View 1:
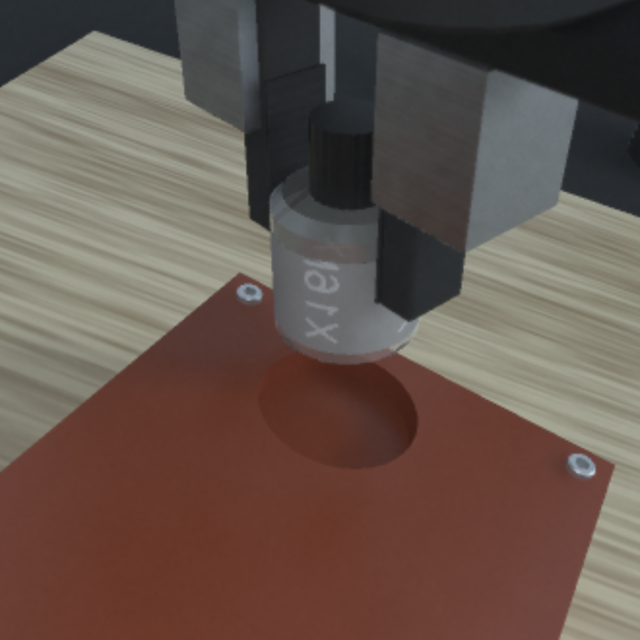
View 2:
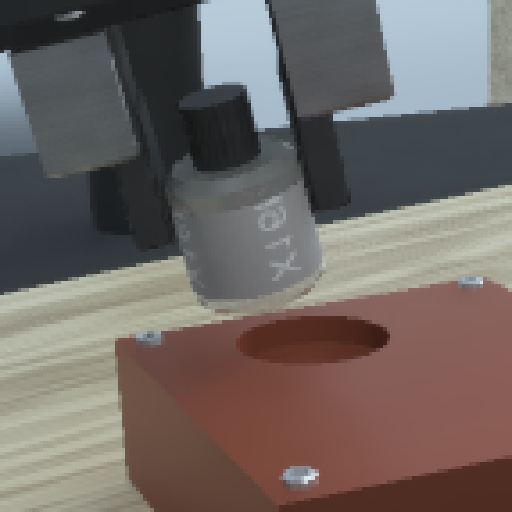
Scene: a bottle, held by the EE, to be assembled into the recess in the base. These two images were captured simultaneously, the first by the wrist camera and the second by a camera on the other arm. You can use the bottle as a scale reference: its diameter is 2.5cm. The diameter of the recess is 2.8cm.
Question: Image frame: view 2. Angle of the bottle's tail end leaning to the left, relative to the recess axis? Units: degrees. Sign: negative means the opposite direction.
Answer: 10
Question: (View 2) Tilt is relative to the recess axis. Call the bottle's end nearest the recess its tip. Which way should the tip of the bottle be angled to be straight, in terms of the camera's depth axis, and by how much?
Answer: Toward the camera, 8°
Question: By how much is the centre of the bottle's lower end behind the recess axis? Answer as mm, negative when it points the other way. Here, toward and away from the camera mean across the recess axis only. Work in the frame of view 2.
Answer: 7.1
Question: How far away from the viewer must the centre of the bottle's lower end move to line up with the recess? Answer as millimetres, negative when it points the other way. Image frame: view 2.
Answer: -7.1
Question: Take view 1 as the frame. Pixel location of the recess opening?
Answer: [338, 404]
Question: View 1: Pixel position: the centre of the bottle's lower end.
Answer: [346, 326]
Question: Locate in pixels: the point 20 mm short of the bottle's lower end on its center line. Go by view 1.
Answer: [348, 226]
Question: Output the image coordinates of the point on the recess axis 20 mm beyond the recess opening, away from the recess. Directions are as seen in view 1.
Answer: [368, 315]
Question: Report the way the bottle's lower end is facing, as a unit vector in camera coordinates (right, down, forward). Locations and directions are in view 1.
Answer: [0.00, 0.78, 0.63]
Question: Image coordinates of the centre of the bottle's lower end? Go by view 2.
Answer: [261, 288]
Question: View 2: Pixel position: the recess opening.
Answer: [312, 339]
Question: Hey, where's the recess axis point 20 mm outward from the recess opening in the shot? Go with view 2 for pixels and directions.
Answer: [307, 233]
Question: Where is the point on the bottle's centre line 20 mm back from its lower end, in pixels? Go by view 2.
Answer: [236, 191]
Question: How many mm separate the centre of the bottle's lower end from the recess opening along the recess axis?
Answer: 8.1 mm
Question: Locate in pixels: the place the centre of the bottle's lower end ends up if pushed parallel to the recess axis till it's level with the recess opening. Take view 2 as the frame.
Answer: [264, 329]
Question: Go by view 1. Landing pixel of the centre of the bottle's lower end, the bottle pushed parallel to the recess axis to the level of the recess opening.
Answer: [336, 359]
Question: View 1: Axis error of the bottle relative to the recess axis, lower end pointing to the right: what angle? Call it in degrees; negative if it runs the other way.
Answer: 13
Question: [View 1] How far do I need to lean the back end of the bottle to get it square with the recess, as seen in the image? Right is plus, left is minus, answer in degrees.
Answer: 13°
